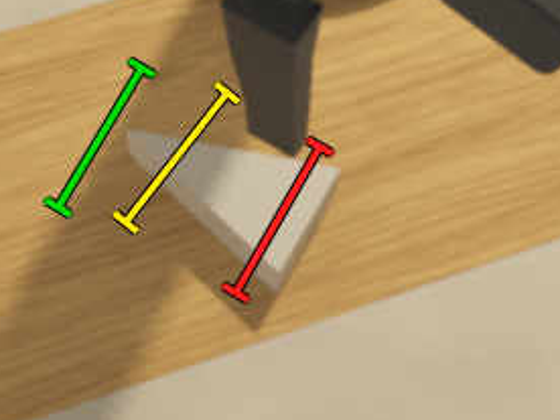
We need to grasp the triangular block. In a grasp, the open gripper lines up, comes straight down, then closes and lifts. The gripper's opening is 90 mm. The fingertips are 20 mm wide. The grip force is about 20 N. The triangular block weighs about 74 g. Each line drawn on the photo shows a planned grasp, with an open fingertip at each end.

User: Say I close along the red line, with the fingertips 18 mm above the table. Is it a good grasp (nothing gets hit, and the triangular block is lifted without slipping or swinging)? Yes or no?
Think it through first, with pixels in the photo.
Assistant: Open fingertips: (235, 292) and (319, 146)
Way in: clear.
The fingers overlap it by 7 mm from their tips.
Width at the pads: 59 mm
Once gripped, the pads press on it about 15° from head-on.
Weight: about 74 g
Center of mass: (247, 200), 19 mm horizontally from the middle of where it's gripped
The pads can hold that.
Answer: Yes
